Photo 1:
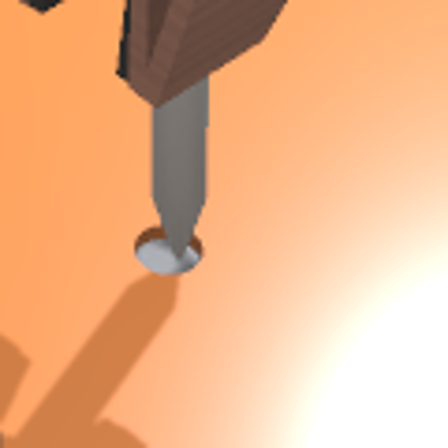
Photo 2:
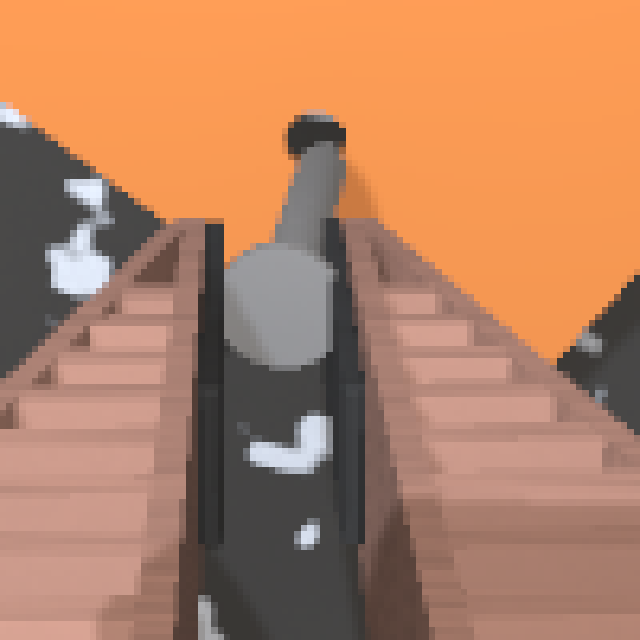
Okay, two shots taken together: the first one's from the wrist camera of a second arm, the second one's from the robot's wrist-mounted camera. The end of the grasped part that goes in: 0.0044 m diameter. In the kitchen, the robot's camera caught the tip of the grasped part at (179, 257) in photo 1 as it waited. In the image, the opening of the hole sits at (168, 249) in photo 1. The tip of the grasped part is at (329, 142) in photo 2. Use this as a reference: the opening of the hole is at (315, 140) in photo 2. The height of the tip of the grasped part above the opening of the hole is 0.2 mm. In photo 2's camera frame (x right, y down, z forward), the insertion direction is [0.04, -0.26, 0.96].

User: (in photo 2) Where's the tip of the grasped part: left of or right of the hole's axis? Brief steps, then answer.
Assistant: Tip at (329, 142), hole at (315, 140)
Gap along the axis ≈ 0.2 mm
Pushed straight in, it lands at (329, 142)
Its miss has a component of 14.2 px right
Scale that way ≈ 10.71 px/mm
Offset = 14.2 / 10.71 = 1.3 mm
Final answer: right

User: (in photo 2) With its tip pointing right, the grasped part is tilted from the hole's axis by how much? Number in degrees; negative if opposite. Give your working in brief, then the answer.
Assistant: Tip at (329, 142)
30 mm back along its center line: (289, 277)
If it were straight, that would be at (328, 278)
The difference has a component of 39.3 px left
At about 13.1 px/mm, that's 39.3 / 13.1 = 3.0 mm
Its tail end leans asin(3.0 / 30) = 6° that way, so its tip points right
Final answer: 6
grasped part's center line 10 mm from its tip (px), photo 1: (179, 163)
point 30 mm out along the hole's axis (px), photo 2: (311, 275)
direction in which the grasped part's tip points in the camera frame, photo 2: [0.14, -0.26, 0.96]
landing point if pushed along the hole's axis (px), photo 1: (178, 259)
